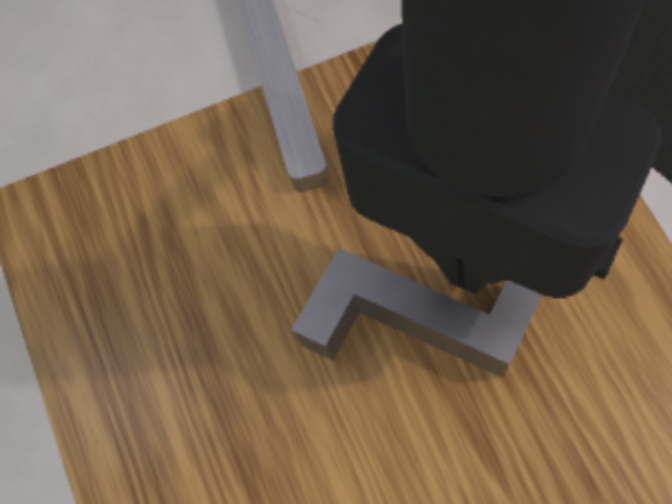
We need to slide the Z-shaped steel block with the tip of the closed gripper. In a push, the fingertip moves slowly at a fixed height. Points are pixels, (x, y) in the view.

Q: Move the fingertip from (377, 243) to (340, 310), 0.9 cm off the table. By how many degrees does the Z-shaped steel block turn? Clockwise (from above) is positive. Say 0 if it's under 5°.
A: -30

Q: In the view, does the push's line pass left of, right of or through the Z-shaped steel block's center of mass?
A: Left of it

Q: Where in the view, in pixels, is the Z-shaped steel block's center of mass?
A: (421, 313)

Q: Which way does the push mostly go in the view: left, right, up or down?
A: down
